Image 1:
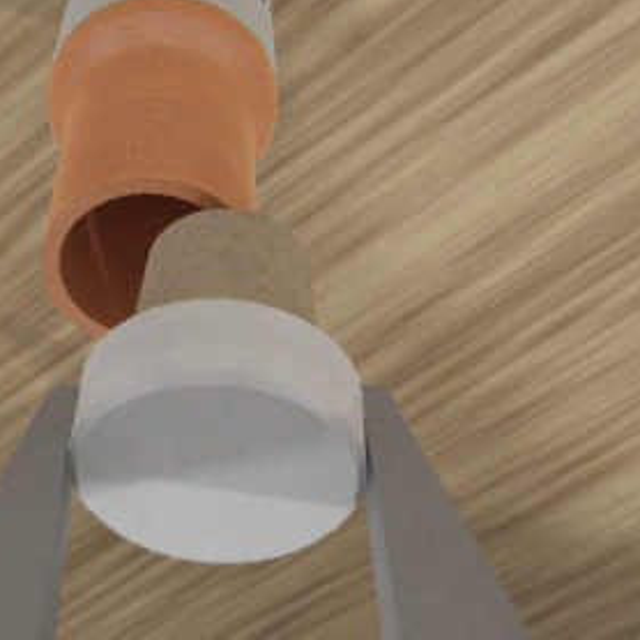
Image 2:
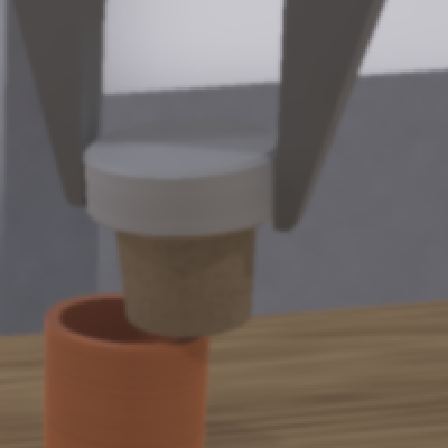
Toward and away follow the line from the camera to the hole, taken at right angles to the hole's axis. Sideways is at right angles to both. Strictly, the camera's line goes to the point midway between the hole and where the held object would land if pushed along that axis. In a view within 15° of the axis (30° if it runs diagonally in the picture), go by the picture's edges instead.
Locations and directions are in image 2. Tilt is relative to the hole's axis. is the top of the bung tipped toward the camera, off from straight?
yes
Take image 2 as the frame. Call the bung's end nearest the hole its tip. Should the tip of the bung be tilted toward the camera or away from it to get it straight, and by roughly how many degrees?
Toward the camera, 4.0°
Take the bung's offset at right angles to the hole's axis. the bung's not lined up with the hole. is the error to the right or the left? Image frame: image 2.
to the right
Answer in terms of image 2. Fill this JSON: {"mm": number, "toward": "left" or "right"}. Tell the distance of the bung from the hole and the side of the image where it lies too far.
{"mm": 10.9, "toward": "right"}
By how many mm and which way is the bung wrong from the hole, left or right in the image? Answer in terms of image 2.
10.9 mm right
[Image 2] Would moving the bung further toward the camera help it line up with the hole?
No
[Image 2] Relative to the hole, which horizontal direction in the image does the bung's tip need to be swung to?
Left
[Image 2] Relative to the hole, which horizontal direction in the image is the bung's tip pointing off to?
Right
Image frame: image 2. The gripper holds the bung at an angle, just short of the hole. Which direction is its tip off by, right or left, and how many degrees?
Right, 4.3 degrees
